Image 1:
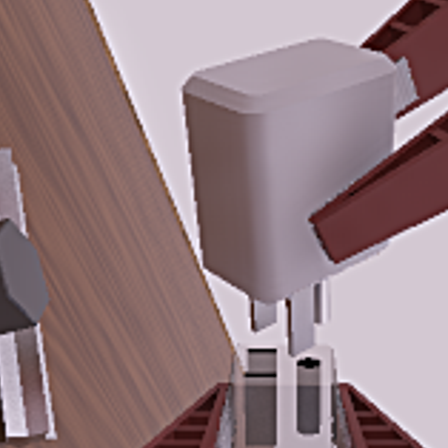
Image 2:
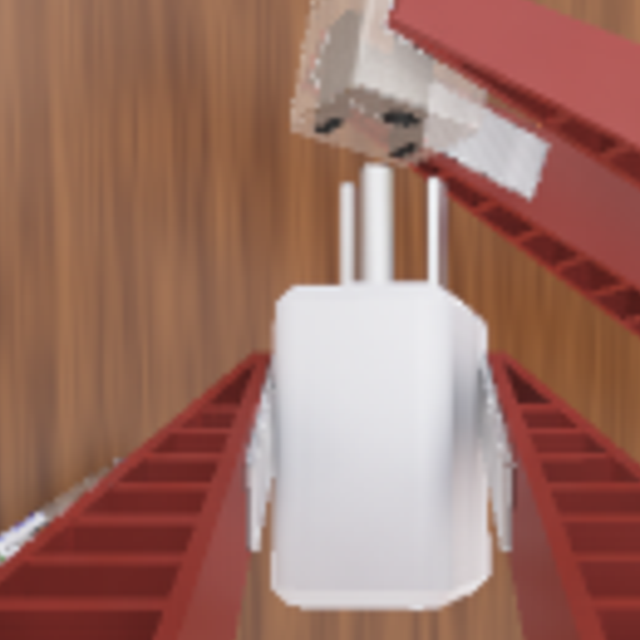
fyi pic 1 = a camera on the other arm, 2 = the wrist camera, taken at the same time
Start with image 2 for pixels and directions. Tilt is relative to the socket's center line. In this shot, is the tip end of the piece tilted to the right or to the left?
It's tilted to the left.
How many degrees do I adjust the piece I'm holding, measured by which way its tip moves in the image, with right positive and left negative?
9°
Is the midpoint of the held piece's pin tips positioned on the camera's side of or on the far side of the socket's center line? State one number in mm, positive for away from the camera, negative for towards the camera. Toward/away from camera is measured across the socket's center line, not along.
-3.4
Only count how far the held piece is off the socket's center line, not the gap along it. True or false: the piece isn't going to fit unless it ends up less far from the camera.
False
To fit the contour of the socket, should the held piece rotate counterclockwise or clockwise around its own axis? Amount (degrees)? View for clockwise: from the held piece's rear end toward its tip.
clockwise, 40°
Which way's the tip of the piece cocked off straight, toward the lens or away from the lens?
Toward
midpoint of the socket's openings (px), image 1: (283, 362)
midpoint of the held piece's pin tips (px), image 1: (300, 330)
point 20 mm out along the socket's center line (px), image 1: (283, 280)
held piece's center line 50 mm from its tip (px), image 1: (292, 109)
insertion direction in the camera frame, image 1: [0.00, 0.91, 0.42]
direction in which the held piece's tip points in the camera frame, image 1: [0.04, 0.81, 0.58]
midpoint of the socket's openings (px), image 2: (382, 130)
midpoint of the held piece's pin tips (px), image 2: (386, 176)
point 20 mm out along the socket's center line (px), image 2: (361, 260)
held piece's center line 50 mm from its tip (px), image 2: (387, 534)
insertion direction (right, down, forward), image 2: [0.15, -0.95, 0.27]
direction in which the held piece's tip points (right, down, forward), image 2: [0.00, -0.99, 0.15]
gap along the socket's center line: 8.2 mm
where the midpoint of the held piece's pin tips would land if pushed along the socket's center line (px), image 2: (395, 123)
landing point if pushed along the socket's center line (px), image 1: (300, 363)
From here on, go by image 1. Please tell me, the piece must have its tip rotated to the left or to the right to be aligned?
To the left.
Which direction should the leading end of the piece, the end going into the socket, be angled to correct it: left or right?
left
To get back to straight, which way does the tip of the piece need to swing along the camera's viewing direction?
Toward the camera
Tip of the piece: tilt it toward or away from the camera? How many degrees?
Toward, 11°
